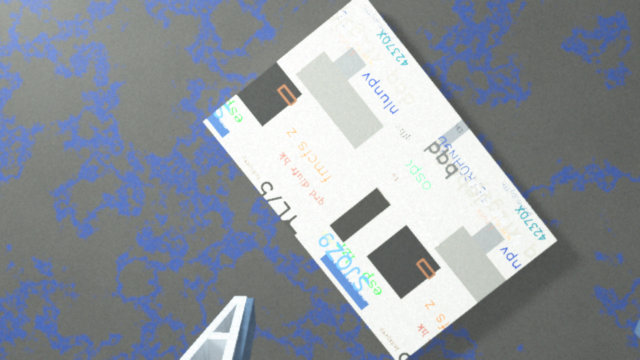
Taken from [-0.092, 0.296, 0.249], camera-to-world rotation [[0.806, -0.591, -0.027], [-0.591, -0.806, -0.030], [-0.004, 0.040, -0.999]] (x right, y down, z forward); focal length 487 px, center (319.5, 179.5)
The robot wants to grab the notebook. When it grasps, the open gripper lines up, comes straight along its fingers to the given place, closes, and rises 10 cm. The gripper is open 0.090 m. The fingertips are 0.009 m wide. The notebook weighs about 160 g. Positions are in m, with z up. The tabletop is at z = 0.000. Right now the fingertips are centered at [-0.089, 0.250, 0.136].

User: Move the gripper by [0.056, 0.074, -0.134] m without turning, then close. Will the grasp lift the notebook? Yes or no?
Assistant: No
